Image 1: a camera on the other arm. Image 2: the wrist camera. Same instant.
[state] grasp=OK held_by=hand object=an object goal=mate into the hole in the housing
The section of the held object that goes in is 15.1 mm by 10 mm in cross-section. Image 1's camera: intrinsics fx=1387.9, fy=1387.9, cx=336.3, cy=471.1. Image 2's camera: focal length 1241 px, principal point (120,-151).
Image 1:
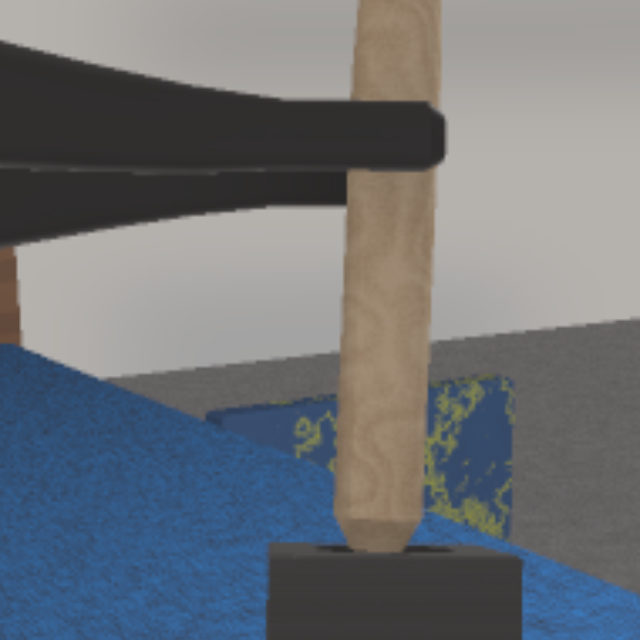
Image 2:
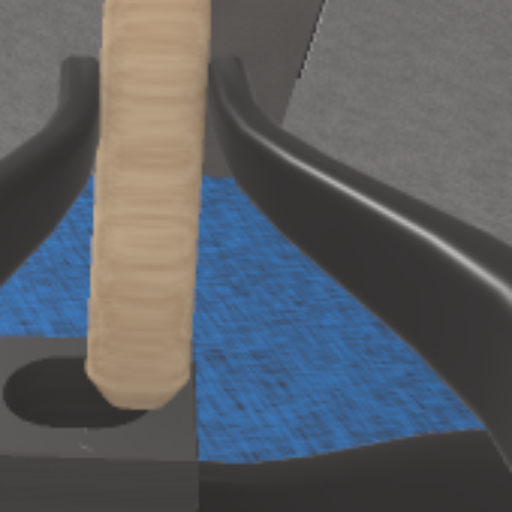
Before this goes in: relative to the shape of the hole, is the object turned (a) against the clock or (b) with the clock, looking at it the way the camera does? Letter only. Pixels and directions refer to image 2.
a
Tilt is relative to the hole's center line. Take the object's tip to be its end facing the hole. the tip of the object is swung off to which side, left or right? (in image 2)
left
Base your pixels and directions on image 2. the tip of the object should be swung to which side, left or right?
right
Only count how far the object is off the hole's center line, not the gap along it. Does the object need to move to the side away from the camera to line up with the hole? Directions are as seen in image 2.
Yes
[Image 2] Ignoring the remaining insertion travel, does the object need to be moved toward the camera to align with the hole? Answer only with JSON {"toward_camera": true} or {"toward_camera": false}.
{"toward_camera": false}
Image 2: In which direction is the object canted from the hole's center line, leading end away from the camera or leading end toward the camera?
Toward
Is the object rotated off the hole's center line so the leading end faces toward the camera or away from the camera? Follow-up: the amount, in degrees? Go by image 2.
Toward, 2°
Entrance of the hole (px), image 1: (383,548)
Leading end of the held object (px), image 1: (375,548)
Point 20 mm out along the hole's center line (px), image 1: (384,392)
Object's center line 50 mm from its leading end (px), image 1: (393,134)
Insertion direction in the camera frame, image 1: [-0.01, 1.00, -0.01]
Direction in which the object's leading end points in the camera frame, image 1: [-0.04, 1.00, 0.03]
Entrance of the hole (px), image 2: (79,390)
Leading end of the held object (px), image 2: (136,397)
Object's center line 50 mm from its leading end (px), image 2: (154,66)
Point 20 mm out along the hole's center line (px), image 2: (80,264)
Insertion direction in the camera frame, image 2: [-0.01, 0.99, 0.16]
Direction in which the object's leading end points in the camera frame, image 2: [-0.05, 0.99, 0.13]
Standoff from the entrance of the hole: 0.4 mm
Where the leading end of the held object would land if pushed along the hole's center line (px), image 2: (136,399)
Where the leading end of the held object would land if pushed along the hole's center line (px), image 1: (375,552)
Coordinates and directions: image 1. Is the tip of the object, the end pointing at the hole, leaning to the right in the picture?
No
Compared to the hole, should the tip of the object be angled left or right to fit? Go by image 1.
Right.
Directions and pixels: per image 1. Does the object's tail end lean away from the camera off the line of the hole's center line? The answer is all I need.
No
